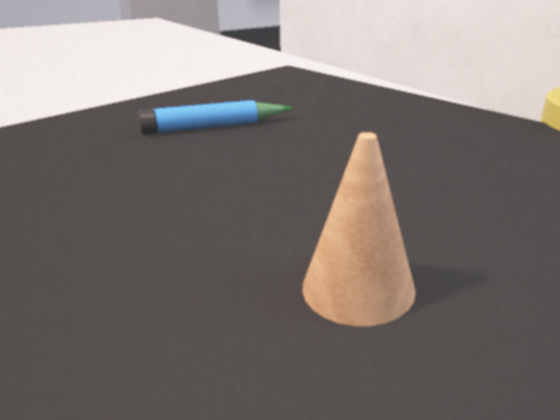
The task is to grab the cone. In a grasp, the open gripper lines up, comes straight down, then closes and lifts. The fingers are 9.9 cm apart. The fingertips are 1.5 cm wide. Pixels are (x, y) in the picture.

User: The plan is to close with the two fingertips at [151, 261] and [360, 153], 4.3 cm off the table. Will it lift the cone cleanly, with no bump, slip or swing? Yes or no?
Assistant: No
